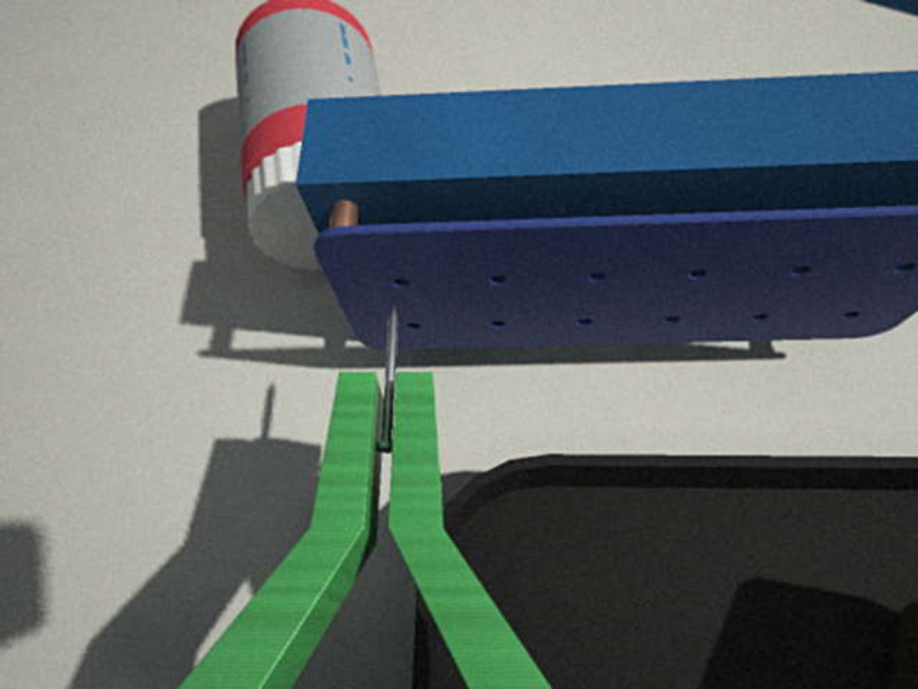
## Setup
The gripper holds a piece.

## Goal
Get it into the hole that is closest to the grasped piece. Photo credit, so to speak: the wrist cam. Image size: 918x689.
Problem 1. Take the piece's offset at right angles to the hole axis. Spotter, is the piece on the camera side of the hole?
Yes

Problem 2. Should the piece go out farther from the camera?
Yes

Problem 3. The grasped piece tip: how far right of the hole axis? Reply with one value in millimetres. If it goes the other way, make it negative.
-1.2

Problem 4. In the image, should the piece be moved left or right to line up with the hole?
Right
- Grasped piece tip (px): (393, 305)
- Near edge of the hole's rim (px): (401, 279)
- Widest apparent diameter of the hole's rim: 14 px
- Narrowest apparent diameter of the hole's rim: 7 px
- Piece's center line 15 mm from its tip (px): (390, 377)
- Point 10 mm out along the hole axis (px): (399, 327)
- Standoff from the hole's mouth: 6.9 mm
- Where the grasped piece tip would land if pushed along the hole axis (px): (395, 275)
